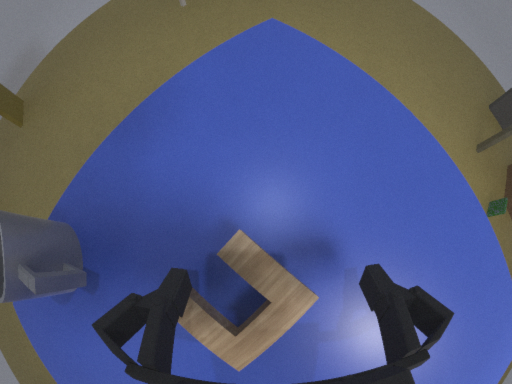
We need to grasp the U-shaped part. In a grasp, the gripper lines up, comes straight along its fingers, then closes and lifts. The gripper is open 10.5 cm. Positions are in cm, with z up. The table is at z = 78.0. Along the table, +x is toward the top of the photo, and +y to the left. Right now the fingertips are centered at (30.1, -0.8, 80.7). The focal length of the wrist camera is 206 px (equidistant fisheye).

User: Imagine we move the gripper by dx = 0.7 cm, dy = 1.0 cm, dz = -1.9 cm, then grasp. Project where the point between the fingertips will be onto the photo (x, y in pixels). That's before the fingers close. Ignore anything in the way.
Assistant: (261, 265)

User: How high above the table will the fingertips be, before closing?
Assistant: 0.8 cm

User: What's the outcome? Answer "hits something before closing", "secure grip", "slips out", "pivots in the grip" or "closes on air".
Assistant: secure grip
